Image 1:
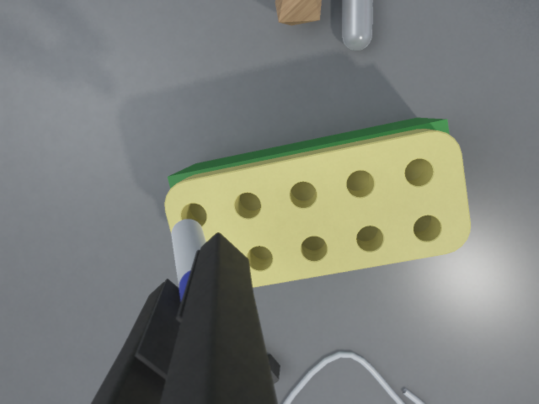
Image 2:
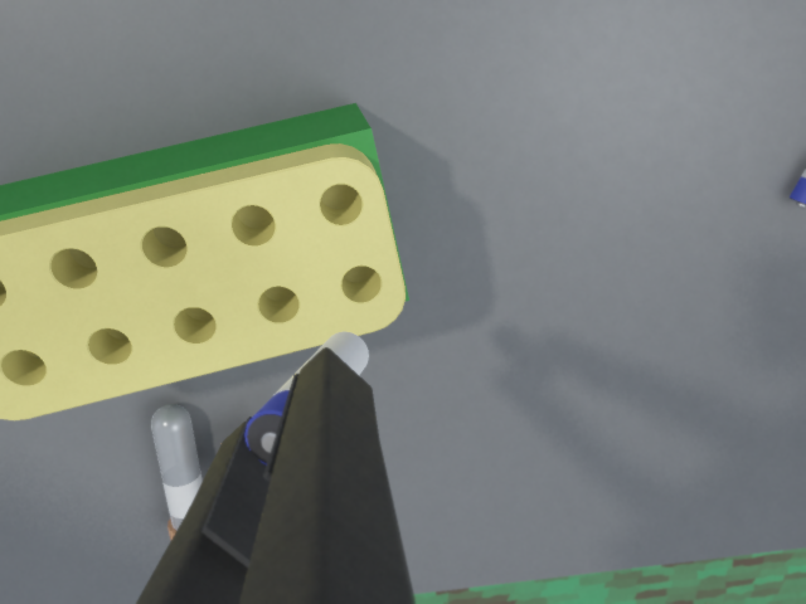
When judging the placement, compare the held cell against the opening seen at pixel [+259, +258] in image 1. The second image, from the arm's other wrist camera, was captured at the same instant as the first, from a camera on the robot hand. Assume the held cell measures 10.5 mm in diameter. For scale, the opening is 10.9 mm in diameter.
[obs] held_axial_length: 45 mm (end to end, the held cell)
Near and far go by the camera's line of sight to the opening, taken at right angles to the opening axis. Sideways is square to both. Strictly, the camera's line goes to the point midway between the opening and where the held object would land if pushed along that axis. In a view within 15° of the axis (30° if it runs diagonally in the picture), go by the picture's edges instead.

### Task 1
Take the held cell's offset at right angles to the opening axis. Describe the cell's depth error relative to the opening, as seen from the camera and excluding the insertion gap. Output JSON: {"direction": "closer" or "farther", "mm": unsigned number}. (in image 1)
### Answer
{"direction": "closer", "mm": 7.0}

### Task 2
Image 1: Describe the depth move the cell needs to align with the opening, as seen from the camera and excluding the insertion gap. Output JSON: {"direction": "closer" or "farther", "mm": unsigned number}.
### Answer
{"direction": "farther", "mm": 7.0}

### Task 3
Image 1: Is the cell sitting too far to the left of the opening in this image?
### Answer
Yes

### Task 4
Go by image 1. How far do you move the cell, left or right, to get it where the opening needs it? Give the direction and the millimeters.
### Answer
28.3 mm right

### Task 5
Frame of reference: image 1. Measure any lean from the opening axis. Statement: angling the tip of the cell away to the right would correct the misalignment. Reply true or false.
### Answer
true

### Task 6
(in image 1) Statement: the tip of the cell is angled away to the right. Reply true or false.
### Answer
false
